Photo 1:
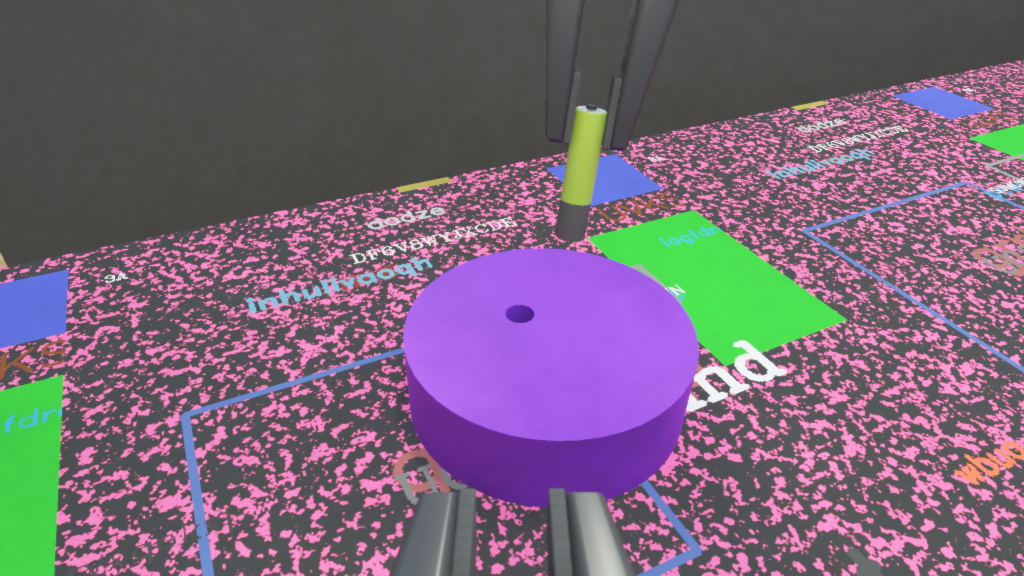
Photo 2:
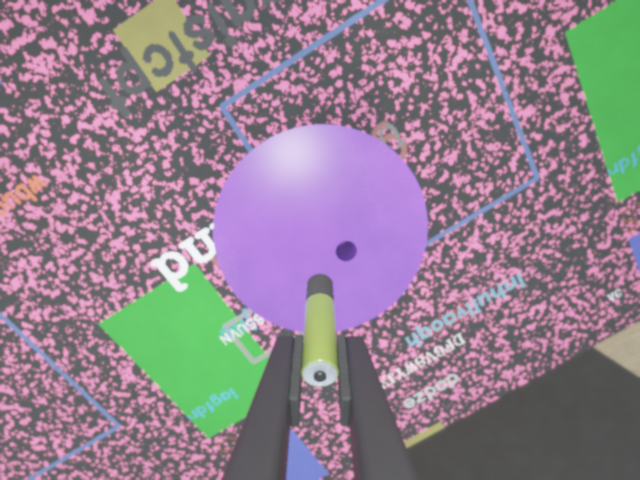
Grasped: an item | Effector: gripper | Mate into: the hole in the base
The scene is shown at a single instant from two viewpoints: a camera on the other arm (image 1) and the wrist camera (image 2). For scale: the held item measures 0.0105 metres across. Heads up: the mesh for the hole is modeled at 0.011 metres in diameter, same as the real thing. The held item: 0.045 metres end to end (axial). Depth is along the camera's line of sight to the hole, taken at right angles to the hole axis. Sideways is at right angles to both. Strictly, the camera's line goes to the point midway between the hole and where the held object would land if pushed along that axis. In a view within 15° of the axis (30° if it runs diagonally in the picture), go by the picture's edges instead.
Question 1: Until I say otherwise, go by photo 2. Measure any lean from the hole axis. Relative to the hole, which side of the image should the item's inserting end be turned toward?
Left
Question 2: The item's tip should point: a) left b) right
a
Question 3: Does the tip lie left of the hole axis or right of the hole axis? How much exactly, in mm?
left, 16.3 mm
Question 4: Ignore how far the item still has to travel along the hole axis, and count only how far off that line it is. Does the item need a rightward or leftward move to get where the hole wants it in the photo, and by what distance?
Rightward, 16.3 mm
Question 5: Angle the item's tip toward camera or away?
away
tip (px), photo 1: (569, 237)
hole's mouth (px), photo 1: (519, 313)
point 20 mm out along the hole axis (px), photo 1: (521, 270)
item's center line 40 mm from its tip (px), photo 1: (589, 122)
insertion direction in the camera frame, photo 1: [-0.02, 0.80, 0.59]
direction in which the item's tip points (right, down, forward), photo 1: [-0.12, 0.89, 0.43]
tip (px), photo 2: (319, 284)
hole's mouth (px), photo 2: (346, 251)
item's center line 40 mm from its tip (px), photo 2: (319, 363)
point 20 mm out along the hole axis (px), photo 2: (353, 264)
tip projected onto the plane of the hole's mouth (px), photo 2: (314, 257)
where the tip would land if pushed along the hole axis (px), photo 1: (563, 312)
